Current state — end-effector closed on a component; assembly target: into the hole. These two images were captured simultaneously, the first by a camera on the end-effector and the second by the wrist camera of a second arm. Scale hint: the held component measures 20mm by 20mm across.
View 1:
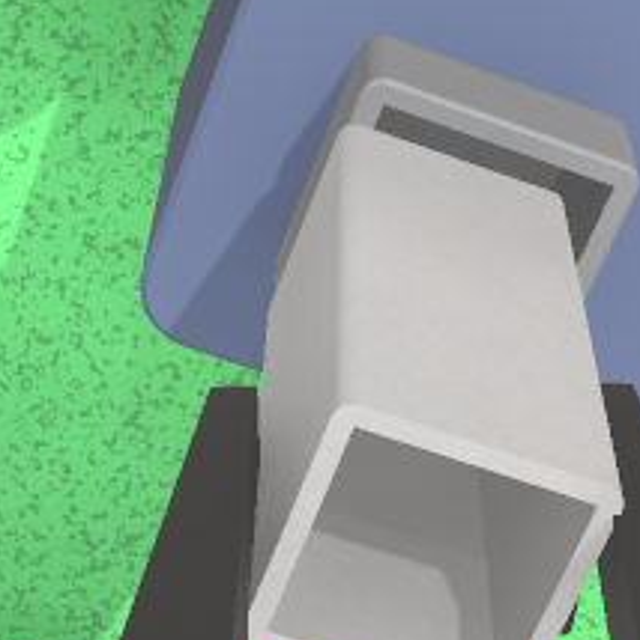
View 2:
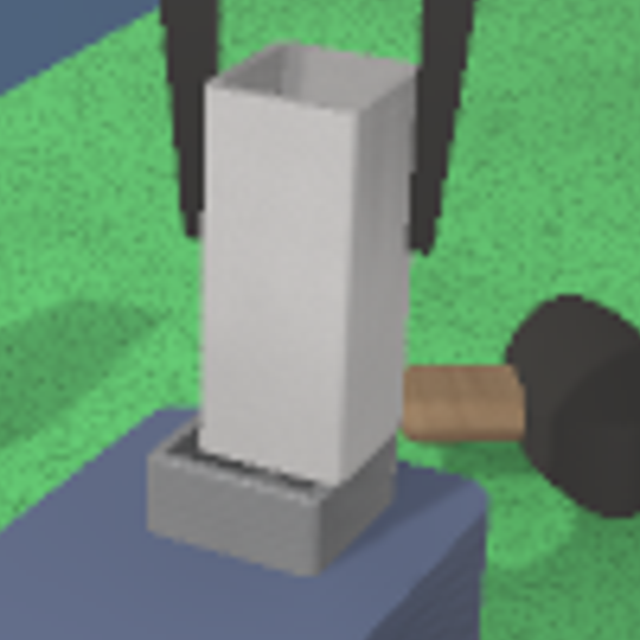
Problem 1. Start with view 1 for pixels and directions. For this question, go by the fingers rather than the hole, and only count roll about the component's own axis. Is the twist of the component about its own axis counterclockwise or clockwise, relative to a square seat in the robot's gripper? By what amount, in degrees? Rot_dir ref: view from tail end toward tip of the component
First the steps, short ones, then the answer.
Across its tip, its midline runs from (302, 223) to (522, 298)
Square in the fingers, that would run from (295, 262) to (531, 260)
So it's rolled about 21° clockwise
Answer: 21° clockwise
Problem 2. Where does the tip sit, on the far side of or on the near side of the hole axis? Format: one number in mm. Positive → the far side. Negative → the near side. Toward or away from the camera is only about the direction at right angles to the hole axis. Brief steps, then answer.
View 1: tip at (413, 261), hole at (453, 251)
View 2: tip at (301, 436), hole at (274, 438)
Let g be the gap along the axis, d the offset away from view 1's camera, and s the offset to the right in view 1
s ≈ -3.4 mm
In view 1 it looks 0.5 mm out along the axis: 0.42 g + 0.91 d + 0.02 s = 0.5
In view 2 it looks 0.4 mm out along the axis: 0.89 g + 0.46 d + 0.01 s = 0.4
Solving: g = 0.2 mm, d = 0.5 mm
Answer: +0.5
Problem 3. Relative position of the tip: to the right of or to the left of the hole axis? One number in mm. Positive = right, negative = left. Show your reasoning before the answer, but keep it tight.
Tip at (413, 261), hole at (453, 251)
Gap along the axis ≈ 0.1 mm
Pushed straight in, it lands at (413, 260)
Its miss has a component of 40.2 px left
Scale that way ≈ 11.83 px/mm
Offset = 40.2 / 11.83 = 3.4 mm
Answer: -3.4
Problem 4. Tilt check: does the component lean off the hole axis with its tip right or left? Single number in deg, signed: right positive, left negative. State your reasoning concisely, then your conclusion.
Tip at (413, 261)
30 mm back along its center line: (422, 435)
If it were straight, that would be at (422, 435)
The difference has a component of 0.0 px left
At about 13.75 px/mm, that's 0.0 / 13.75 = 0.0 mm
Its tail end leans asin(0.0 / 30) = 0° that way
Answer: 0
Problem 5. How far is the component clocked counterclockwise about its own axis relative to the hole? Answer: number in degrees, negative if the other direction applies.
0
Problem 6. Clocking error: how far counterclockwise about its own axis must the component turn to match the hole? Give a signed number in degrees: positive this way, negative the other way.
0
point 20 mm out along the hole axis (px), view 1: (463, 360)
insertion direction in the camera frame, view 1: [0.01, -0.49, 0.87]
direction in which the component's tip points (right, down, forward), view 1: [0.01, -0.49, 0.87]
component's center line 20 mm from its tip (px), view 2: (306, 293)
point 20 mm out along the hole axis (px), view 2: (279, 295)
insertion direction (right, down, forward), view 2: [0.00, 0.87, 0.49]
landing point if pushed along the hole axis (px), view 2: (301, 437)
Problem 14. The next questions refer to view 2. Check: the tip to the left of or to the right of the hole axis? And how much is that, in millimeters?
3.4 mm right
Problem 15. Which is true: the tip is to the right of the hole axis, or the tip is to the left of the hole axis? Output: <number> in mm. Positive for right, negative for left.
+3.4
